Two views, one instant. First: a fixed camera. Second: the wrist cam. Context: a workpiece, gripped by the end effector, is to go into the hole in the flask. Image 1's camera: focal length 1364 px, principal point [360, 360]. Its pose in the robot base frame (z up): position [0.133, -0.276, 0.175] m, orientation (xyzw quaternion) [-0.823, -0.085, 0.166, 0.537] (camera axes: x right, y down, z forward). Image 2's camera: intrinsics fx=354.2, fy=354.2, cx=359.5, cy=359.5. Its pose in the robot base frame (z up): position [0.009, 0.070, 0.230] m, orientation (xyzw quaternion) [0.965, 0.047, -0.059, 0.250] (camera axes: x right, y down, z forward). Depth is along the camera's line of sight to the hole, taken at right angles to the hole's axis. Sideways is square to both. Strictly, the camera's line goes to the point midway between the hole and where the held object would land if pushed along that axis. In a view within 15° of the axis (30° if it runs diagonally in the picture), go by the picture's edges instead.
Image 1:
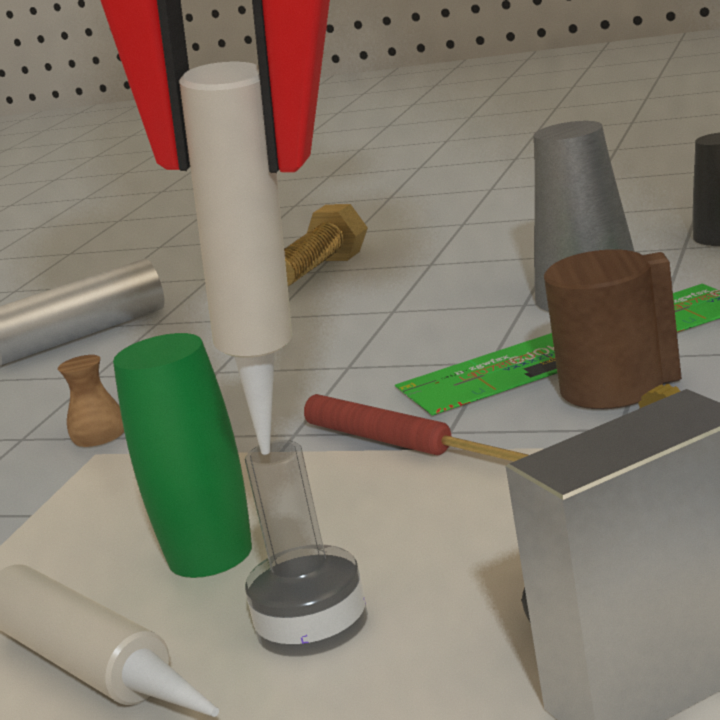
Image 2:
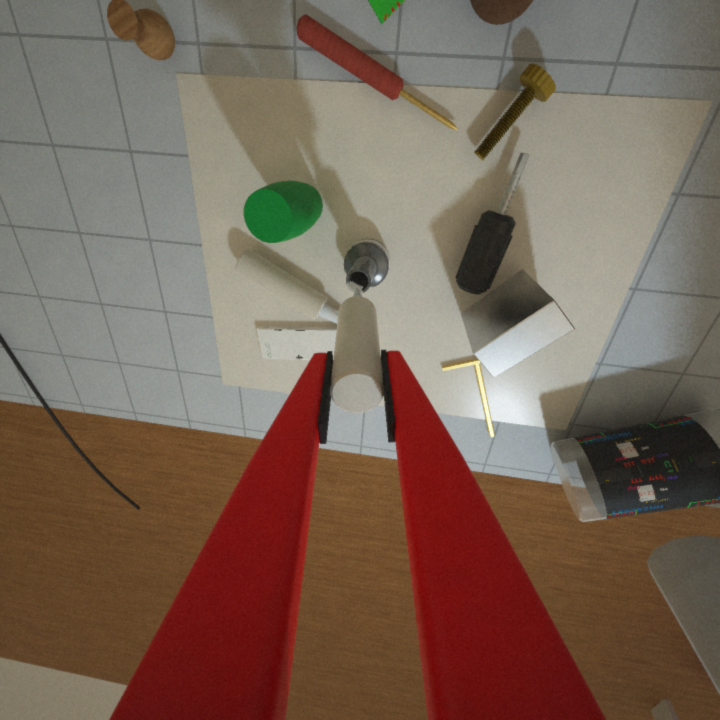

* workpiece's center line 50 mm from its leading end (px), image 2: [357, 329]
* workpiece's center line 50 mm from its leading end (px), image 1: [245, 273]
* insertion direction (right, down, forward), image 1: [0.18, 0.91, 0.37]
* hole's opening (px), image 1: [272, 452]
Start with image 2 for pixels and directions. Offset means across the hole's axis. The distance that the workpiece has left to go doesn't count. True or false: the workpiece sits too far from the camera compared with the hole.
True
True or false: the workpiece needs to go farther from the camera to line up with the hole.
False
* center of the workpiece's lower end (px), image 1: [265, 452]
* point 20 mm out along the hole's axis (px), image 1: [256, 382]
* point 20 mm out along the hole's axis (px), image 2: [352, 292]
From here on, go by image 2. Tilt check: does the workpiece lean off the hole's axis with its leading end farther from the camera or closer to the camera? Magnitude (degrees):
0 deg
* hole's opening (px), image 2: [358, 281]
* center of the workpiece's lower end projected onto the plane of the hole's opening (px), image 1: [267, 460]
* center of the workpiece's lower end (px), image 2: [357, 289]
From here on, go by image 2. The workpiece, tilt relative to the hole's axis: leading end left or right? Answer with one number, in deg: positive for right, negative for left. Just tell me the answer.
-9
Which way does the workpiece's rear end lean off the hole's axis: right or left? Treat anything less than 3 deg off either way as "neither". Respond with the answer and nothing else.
right
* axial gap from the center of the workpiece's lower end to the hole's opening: 2.4 mm
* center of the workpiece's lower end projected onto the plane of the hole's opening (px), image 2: [358, 288]
